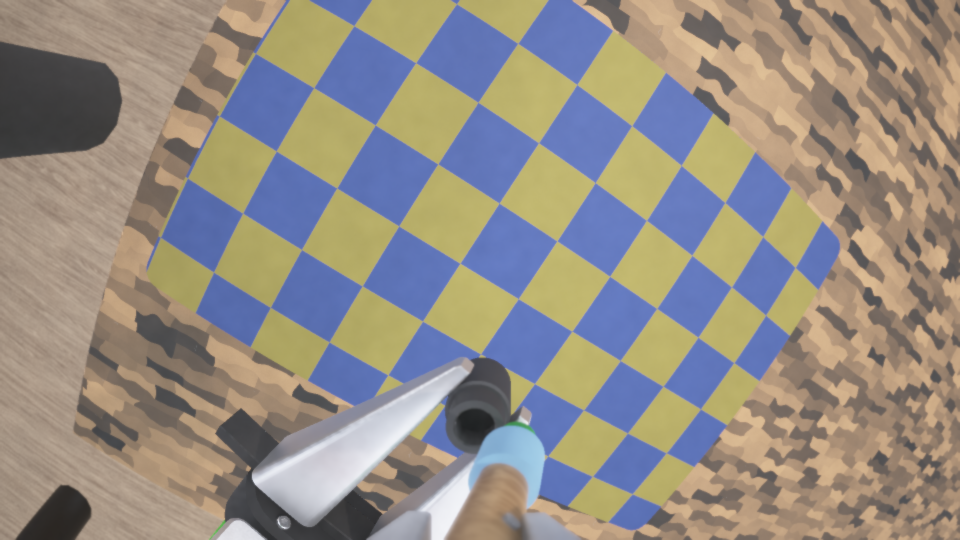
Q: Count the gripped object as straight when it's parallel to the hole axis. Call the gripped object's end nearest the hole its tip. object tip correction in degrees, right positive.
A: -7
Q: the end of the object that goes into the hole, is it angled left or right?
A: right
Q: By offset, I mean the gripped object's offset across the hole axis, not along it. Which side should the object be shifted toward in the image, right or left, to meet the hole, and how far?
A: Left, 10 mm
